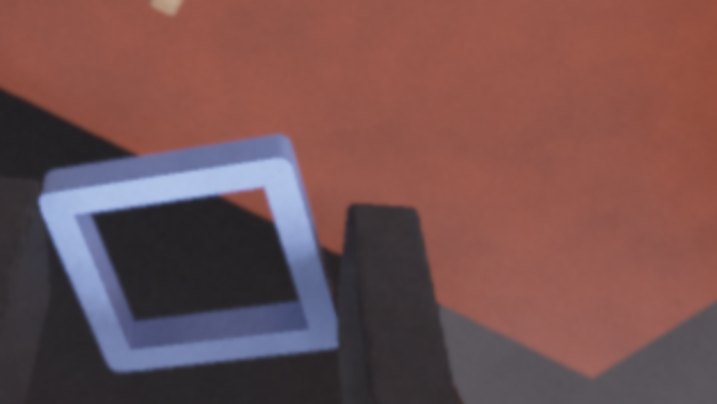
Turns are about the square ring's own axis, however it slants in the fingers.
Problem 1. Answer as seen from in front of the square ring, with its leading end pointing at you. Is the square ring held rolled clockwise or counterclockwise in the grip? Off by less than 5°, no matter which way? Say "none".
clockwise

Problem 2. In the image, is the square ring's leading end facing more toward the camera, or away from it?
away

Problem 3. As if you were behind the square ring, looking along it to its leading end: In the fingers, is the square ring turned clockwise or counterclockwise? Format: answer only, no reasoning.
counterclockwise

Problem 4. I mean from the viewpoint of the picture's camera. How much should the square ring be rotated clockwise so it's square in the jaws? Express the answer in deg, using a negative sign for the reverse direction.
16
